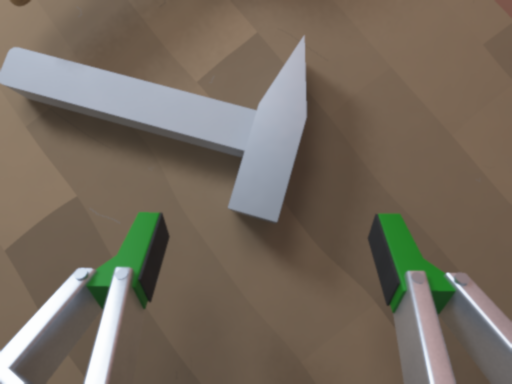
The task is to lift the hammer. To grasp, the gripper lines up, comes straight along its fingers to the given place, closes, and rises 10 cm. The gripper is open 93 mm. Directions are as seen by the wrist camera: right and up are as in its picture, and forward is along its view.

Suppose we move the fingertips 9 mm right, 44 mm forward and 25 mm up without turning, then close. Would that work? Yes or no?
Yes

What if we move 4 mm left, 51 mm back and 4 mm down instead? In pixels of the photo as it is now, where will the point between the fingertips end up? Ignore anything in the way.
[258, 257]

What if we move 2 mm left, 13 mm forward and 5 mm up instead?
[262, 212]

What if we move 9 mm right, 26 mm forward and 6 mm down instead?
[282, 231]

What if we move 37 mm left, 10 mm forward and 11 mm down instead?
[189, 246]

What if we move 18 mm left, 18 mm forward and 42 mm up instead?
[230, 138]

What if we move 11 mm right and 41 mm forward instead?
[283, 218]

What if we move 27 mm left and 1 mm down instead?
[207, 226]

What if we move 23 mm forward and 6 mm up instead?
[266, 210]
